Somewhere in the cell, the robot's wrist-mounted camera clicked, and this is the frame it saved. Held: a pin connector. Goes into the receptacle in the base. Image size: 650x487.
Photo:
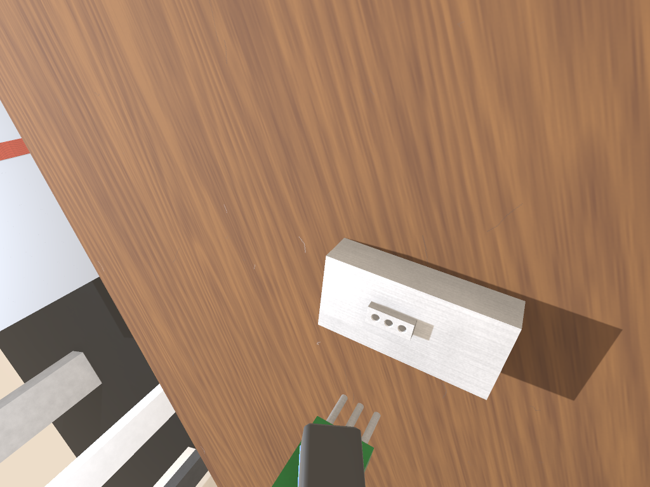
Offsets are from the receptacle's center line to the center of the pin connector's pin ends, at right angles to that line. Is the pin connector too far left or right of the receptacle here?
right
